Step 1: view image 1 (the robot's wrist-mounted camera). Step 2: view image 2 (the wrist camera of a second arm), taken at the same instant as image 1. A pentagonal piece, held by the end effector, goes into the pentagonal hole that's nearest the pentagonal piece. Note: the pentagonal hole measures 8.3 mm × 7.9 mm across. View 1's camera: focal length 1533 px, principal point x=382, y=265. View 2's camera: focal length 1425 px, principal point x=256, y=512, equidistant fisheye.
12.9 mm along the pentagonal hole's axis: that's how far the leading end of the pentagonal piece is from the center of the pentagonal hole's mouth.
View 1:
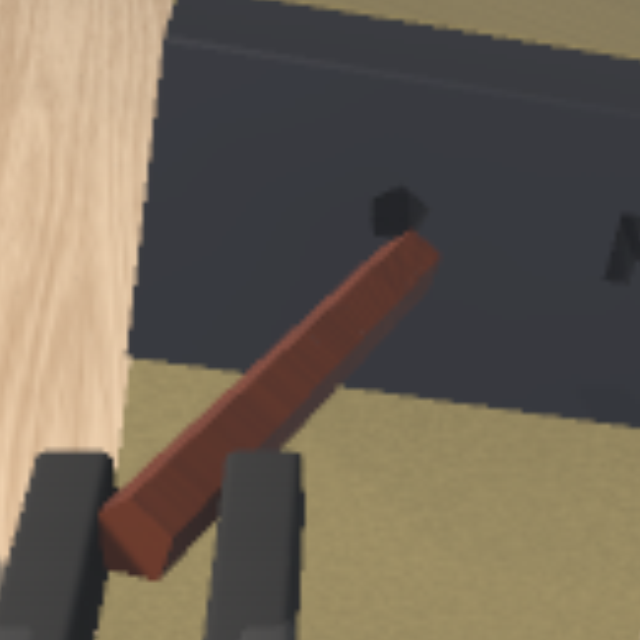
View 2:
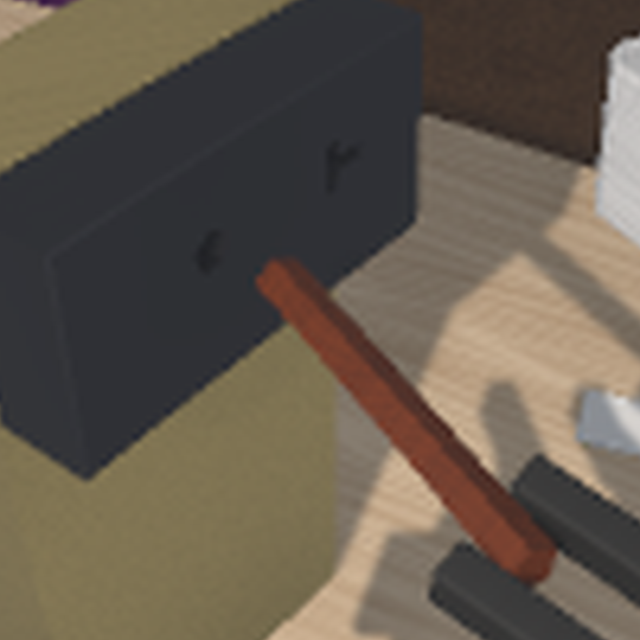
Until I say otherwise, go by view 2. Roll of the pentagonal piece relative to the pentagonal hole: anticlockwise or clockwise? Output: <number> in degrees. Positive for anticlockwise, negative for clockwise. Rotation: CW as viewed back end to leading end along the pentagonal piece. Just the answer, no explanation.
10.2

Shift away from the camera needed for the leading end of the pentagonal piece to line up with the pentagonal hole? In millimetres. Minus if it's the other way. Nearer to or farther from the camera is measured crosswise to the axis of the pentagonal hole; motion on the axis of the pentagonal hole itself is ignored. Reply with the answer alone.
-1.0

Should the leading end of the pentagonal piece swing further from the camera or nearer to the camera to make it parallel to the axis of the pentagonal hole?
nearer

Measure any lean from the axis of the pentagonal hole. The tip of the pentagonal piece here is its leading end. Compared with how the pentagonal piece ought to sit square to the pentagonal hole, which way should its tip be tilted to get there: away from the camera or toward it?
Toward it

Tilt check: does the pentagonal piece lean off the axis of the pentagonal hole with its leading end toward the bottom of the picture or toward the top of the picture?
up

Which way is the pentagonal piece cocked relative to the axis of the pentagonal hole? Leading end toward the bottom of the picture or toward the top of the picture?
up

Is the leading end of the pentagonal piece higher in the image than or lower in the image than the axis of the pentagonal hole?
higher

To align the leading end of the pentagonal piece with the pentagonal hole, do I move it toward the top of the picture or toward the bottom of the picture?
down
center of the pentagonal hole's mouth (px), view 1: x=397, y=214
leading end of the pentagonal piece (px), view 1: x=411, y=260
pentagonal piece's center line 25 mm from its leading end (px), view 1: x=336, y=335
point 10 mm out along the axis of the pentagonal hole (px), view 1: x=399, y=248
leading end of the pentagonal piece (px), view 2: x=278, y=277
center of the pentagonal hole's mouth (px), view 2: x=212, y=251
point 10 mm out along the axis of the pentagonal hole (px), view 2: x=258, y=274
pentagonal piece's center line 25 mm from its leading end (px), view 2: x=355, y=365
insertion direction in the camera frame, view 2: [-0.75, -0.47, 0.47]
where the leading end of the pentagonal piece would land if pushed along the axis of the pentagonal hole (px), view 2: x=218, y=247
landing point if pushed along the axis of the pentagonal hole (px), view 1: x=407, y=216

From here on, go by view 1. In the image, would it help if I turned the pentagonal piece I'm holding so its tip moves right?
No

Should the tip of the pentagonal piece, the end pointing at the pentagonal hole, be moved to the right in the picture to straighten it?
No
